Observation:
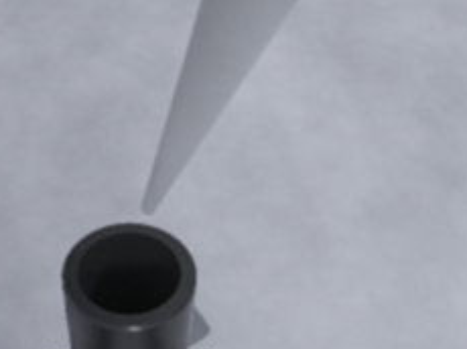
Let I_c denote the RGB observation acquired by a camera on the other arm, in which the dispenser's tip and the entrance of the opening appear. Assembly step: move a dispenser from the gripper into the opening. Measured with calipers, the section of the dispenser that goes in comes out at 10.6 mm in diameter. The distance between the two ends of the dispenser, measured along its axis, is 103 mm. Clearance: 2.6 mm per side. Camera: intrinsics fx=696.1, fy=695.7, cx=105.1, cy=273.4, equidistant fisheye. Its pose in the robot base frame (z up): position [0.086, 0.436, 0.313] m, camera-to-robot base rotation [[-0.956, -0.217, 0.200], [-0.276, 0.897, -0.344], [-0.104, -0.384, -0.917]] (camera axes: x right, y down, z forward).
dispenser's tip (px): (147, 209)
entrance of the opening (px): (129, 271)
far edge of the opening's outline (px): (130, 232)
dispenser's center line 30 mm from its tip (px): (222, 49)
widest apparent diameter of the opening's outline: 104 px
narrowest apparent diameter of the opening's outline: 82 px
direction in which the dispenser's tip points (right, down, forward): [-0.23, 0.52, 0.82]
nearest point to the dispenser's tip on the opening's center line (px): (129, 226)
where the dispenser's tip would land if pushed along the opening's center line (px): (146, 254)
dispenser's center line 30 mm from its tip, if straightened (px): (151, 29)

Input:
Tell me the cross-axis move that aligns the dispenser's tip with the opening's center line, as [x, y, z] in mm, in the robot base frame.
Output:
[1.6, 3.8, 1.0]

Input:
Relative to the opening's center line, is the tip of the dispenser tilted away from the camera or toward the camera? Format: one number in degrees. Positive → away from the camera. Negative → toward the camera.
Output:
4

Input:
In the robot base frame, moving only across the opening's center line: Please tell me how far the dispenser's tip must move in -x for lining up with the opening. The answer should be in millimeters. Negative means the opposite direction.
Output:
-2

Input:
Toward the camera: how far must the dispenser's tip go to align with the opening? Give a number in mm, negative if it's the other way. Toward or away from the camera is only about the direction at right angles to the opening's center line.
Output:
3

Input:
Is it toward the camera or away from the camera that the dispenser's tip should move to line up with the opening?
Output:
toward

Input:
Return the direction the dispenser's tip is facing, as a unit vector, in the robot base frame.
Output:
[0.27, 0.25, -0.93]

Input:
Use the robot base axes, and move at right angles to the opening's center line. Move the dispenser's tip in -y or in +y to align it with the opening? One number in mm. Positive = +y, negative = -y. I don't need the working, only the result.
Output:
4

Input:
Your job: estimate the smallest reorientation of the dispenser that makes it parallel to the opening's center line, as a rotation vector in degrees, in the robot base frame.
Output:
[0, 15, 4]

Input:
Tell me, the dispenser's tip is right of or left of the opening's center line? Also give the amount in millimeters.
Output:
right, 3 mm

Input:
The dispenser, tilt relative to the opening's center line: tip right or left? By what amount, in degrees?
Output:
left, 15 degrees

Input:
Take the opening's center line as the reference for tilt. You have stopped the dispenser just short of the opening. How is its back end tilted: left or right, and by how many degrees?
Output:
Right, 15°
